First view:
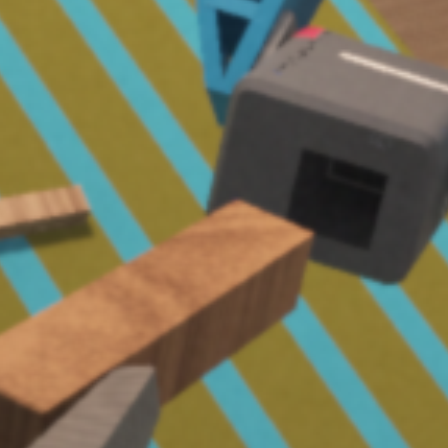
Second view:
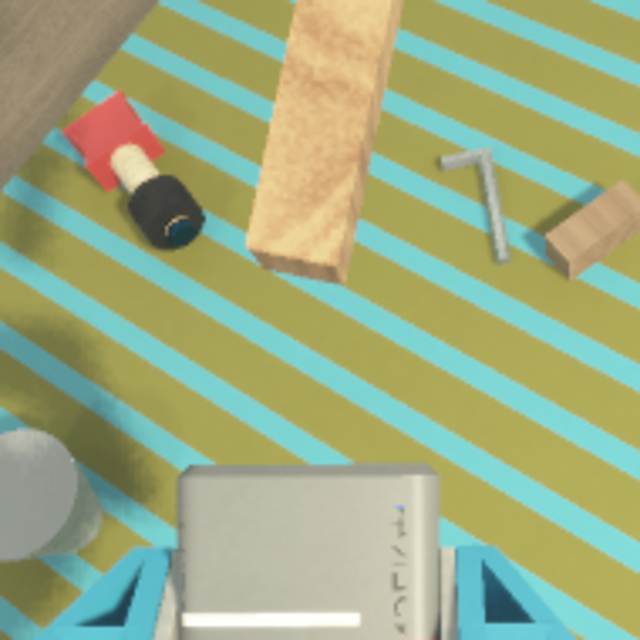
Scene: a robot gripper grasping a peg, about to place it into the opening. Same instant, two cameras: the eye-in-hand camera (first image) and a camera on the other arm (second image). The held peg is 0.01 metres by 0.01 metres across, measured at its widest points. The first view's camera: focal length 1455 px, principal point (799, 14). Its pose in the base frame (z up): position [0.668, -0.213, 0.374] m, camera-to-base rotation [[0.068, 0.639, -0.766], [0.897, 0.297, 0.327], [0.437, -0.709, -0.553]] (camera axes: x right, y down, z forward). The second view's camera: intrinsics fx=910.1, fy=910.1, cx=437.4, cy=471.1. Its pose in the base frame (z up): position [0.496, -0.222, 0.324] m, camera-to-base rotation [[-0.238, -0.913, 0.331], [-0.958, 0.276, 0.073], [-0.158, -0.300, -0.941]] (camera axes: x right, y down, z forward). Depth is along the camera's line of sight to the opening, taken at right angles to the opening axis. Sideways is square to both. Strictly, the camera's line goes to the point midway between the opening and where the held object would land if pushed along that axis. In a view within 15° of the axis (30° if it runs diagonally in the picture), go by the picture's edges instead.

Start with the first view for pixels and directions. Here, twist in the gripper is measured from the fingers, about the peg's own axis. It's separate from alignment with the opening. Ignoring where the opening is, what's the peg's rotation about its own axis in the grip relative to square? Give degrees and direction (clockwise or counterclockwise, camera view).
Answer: 18° clockwise
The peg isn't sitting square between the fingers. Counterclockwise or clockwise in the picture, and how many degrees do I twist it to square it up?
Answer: Counterclockwise, 18°
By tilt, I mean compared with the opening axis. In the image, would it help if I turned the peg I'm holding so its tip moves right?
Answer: No
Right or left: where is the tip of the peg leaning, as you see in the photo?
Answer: right
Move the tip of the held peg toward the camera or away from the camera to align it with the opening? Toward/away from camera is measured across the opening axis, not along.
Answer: away
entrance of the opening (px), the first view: (336, 199)
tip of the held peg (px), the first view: (268, 253)
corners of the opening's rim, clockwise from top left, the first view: (302, 147), (388, 175), (368, 251), (284, 224)
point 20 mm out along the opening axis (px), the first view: (274, 272)
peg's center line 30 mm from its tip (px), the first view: (79, 376)
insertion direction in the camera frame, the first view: [0.05, -0.30, 0.95]
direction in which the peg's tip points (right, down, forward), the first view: [0.25, -0.23, 0.94]
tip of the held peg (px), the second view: (297, 268)
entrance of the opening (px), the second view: (297, 465)
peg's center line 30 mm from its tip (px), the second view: (351, 8)
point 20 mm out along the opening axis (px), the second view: (296, 293)
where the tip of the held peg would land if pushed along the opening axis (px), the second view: (298, 465)
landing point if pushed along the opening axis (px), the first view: (337, 175)
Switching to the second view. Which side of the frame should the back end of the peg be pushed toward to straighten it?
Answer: Left
